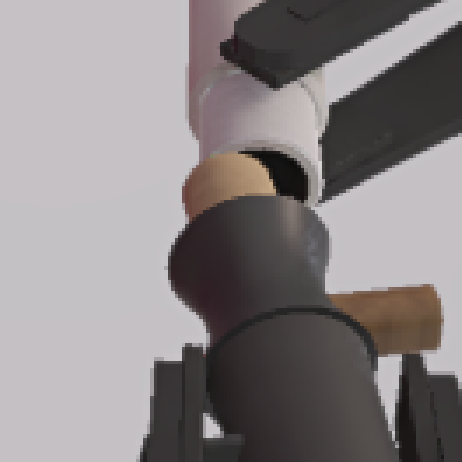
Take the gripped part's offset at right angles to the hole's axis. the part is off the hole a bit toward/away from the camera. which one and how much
toward, 2.3 mm
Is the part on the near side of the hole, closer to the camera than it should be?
Yes
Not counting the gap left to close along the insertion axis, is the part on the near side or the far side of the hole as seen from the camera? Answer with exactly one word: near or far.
near
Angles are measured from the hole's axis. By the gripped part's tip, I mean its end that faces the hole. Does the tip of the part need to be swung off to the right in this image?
Yes.
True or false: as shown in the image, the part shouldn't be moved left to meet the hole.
True
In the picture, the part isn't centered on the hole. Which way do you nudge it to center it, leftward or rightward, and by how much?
Rightward, 3.8 mm
